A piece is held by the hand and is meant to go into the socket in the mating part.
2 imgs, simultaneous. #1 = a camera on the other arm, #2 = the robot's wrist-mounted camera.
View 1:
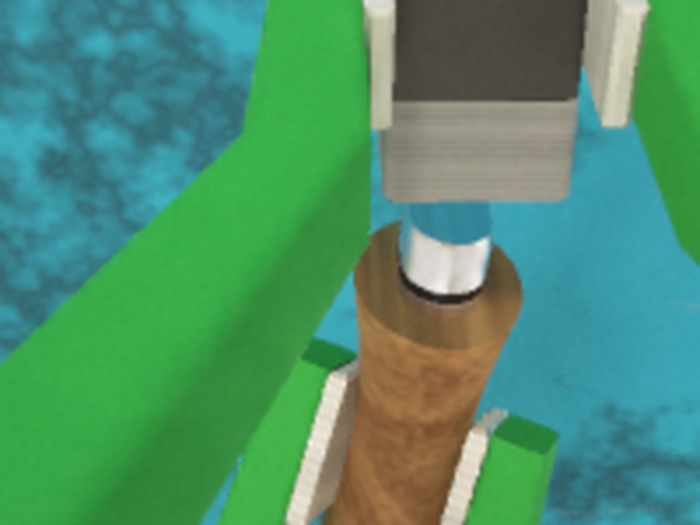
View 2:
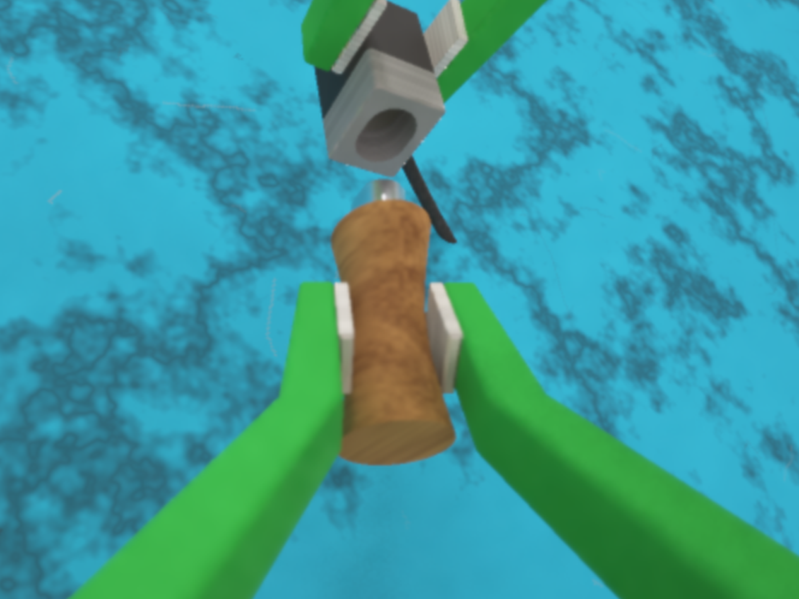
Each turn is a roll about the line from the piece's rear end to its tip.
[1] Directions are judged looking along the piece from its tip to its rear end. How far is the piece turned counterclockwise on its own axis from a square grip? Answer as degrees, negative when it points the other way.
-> +26
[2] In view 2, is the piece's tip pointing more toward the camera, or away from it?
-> Away
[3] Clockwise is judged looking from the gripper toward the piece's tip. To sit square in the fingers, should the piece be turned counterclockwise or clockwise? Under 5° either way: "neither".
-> Counterclockwise
